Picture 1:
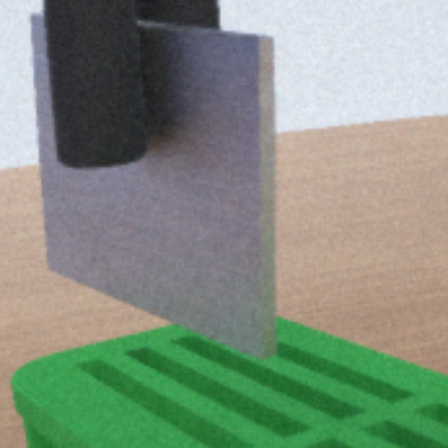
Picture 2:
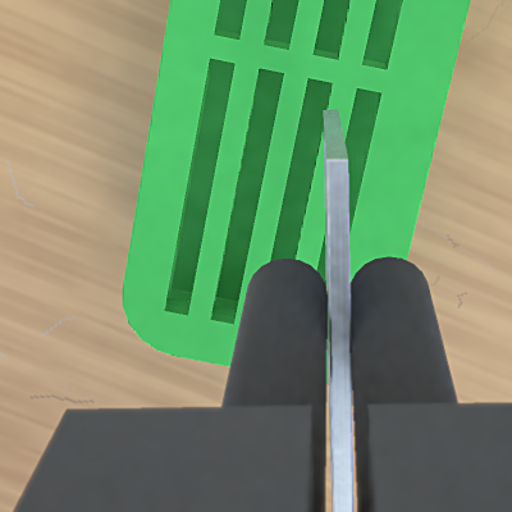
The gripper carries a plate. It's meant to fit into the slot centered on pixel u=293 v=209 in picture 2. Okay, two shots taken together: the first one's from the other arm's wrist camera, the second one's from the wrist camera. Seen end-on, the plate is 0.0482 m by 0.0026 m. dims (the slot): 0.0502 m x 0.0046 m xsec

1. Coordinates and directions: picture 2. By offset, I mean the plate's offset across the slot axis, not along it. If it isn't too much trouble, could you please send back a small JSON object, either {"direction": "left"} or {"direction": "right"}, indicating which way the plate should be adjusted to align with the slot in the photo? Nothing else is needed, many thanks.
{"direction": "left"}
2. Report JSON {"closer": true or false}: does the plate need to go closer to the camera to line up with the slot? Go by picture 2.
{"closer": true}
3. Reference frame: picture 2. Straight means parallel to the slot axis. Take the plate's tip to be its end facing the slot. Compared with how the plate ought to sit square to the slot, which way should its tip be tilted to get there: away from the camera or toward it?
Toward it
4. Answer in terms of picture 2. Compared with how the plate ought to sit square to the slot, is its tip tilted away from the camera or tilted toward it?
Away from the camera
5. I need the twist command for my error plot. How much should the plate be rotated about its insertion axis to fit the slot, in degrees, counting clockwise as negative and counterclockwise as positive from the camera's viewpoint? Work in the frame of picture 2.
-13°
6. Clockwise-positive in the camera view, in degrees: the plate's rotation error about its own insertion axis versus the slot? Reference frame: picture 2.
-13°
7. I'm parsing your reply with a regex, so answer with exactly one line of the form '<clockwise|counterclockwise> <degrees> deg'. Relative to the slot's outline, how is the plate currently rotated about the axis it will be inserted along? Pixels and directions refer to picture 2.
counterclockwise 13 deg
